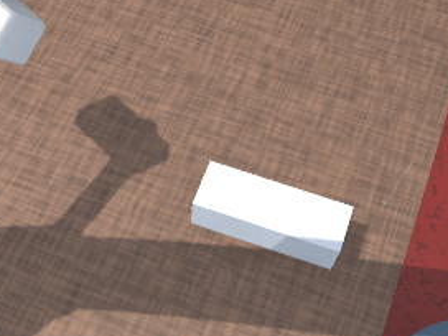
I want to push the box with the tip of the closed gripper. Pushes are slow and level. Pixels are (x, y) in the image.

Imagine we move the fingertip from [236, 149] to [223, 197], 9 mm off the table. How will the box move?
It slides, and turns counterclockwise by about 25° (seen from above).
